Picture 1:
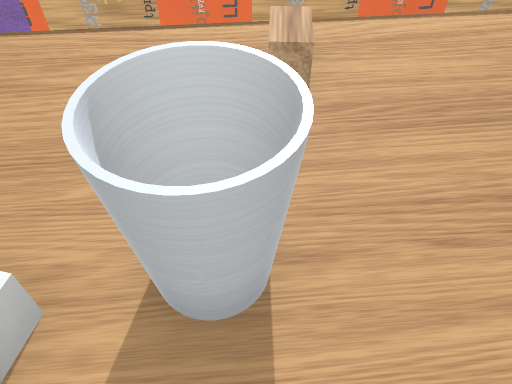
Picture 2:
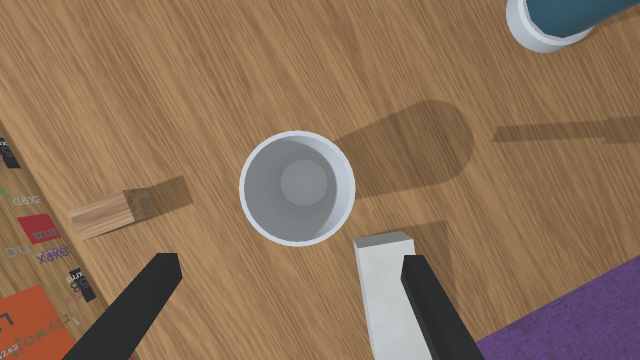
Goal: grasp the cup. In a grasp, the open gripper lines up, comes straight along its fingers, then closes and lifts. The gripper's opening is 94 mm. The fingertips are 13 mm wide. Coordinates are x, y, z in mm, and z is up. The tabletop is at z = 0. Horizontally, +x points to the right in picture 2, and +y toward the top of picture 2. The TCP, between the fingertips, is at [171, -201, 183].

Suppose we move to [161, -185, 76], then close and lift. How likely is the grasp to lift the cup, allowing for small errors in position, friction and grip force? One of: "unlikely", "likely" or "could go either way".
likely

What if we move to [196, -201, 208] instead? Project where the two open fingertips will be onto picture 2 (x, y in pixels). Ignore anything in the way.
[217, 292] and [502, 294]

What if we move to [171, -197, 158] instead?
[205, 239] and [386, 241]
